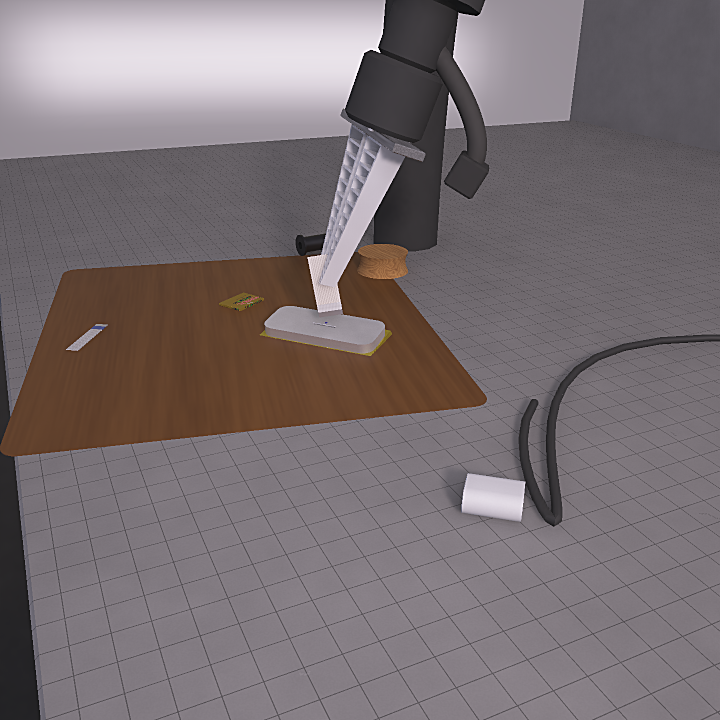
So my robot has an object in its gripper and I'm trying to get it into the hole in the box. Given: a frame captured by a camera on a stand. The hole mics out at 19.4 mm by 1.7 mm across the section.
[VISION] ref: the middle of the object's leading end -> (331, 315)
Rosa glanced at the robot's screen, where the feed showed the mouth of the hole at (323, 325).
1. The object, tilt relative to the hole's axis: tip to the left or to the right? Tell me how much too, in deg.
6.7° right
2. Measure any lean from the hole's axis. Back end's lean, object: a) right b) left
b
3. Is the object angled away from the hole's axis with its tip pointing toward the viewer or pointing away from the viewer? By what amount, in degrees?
9.7° toward
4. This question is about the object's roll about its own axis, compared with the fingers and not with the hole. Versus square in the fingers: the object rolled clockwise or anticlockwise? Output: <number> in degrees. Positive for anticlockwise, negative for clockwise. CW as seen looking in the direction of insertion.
-19.5
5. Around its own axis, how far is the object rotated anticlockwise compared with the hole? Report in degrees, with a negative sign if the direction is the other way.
22.9
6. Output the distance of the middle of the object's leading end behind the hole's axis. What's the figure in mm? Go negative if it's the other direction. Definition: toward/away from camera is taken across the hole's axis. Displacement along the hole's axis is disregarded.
-3.5
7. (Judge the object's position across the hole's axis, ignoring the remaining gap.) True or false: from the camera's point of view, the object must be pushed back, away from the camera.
True
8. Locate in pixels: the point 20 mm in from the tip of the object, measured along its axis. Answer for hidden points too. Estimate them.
(326, 291)
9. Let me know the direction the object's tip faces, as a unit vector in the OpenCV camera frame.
[0.17, 0.91, 0.38]
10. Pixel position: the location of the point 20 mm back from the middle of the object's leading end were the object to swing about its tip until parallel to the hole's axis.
(329, 292)
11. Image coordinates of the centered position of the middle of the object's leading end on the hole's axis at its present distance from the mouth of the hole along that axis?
(323, 313)
